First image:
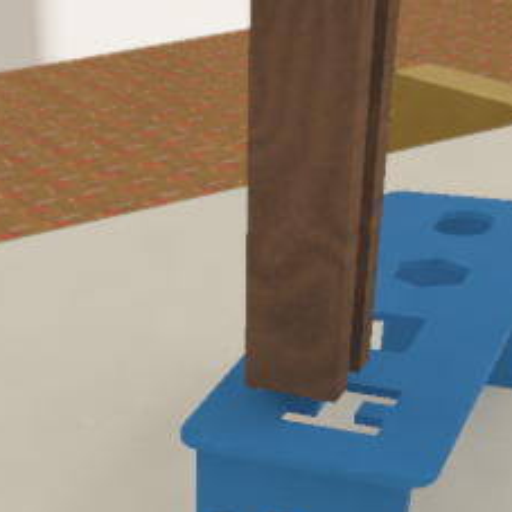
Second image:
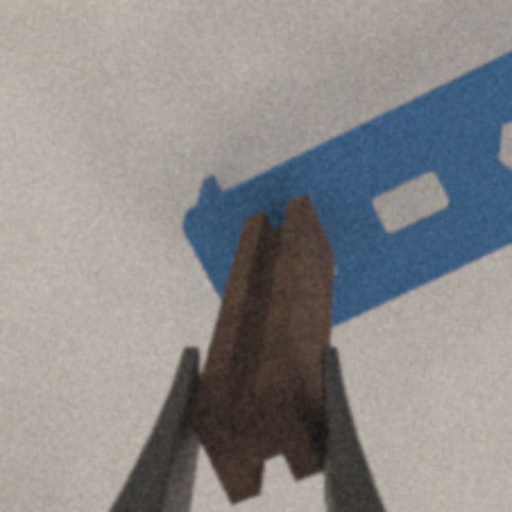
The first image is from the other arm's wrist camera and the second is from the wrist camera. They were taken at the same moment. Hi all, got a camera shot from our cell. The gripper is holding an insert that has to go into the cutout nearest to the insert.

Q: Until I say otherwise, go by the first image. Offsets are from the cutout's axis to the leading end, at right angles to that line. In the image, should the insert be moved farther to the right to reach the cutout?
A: Yes
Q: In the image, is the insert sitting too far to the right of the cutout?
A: No
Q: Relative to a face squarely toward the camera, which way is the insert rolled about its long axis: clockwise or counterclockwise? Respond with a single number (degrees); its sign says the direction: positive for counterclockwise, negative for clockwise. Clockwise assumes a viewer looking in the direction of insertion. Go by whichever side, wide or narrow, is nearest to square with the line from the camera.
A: -20
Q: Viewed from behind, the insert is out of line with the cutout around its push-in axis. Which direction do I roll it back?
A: Counterclockwise
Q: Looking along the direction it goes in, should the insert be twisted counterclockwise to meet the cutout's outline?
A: Yes.
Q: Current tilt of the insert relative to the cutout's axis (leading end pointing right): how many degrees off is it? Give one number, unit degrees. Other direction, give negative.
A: 1
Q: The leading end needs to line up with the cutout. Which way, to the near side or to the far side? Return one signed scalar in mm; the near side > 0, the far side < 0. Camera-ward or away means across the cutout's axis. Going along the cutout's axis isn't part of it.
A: 4
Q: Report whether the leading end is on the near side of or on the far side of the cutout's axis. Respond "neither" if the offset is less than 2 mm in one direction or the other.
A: Far side
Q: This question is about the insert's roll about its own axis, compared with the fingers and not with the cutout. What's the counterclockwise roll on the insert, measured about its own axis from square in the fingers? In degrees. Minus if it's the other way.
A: 23
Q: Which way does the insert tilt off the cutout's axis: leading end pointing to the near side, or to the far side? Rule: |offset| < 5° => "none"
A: none
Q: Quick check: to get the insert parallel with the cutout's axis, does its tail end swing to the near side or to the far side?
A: Far side
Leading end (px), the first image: (307, 374)
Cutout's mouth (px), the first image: (340, 404)
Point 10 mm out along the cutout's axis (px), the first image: (345, 344)
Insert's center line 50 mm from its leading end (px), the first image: (324, 35)
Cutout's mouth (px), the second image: (292, 260)
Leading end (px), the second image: (289, 235)
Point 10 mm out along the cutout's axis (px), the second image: (292, 275)
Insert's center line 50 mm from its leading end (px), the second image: (276, 324)
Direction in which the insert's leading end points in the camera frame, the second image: [0.05, -0.25, 0.97]
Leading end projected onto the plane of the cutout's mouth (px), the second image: (289, 231)
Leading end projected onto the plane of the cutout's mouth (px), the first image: (306, 391)
